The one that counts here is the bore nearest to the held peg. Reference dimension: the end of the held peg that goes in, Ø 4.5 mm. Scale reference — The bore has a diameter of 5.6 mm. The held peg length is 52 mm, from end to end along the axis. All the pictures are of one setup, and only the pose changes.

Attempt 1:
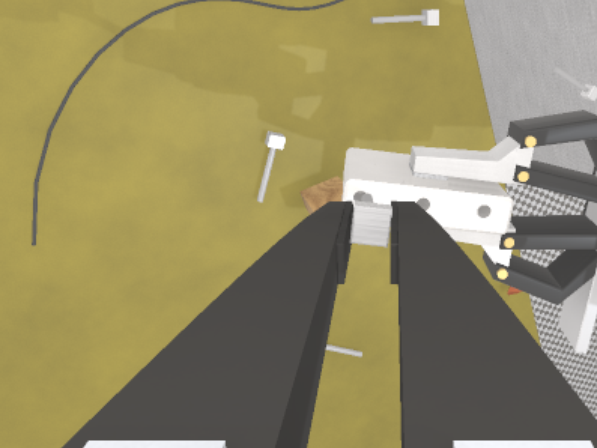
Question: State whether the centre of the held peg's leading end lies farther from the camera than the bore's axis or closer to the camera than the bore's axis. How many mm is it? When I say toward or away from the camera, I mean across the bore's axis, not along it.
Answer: Closer, 0.1 mm
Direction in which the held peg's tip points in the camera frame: [-0.07, -0.09, 0.99]
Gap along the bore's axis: 2.4 mm

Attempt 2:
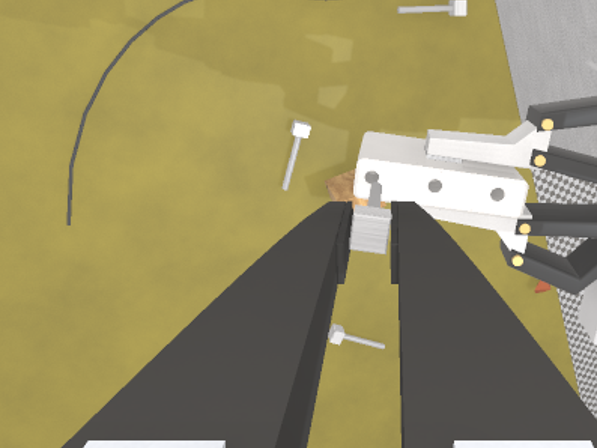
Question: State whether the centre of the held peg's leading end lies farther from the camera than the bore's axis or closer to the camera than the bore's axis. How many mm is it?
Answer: Farther, 2.9 mm
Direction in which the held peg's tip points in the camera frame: [0.01, -0.22, 0.97]
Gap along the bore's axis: 3.1 mm

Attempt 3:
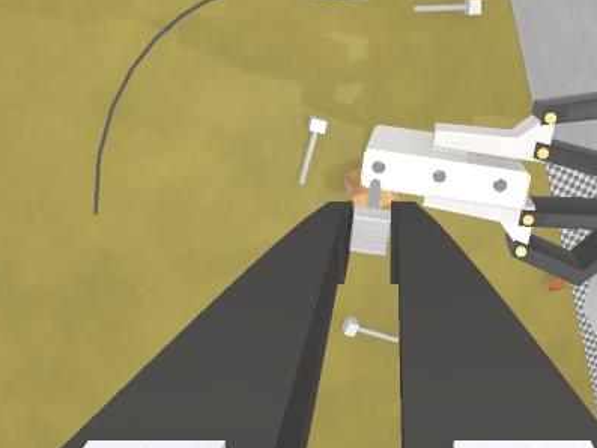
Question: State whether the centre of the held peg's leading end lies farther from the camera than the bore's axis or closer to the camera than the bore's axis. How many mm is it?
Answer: Farther, 3.5 mm
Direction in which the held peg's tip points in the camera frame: [0.00, -0.26, 0.97]
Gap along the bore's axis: 12.2 mm

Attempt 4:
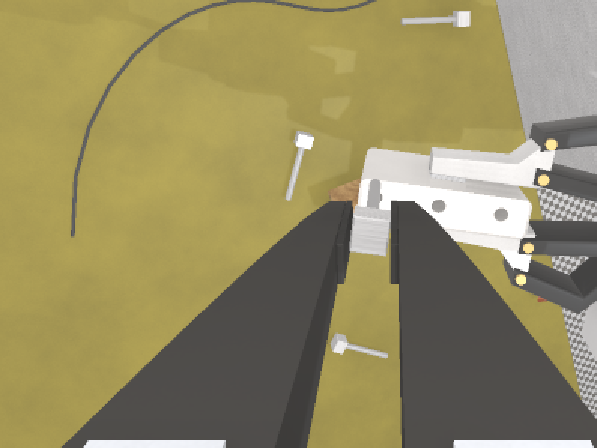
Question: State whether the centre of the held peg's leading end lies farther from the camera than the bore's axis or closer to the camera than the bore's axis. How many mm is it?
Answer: Closer, 5.8 mm
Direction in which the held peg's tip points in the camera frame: [0.00, -0.26, 0.97]
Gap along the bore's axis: 1.2 mm

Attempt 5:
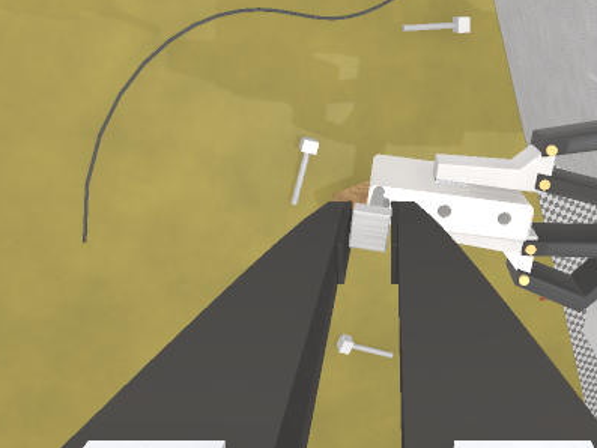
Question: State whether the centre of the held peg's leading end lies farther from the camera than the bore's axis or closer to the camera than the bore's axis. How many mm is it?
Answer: Closer, 8.0 mm
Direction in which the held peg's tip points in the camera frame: [0.03, -0.18, 0.98]
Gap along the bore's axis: 9.2 mm
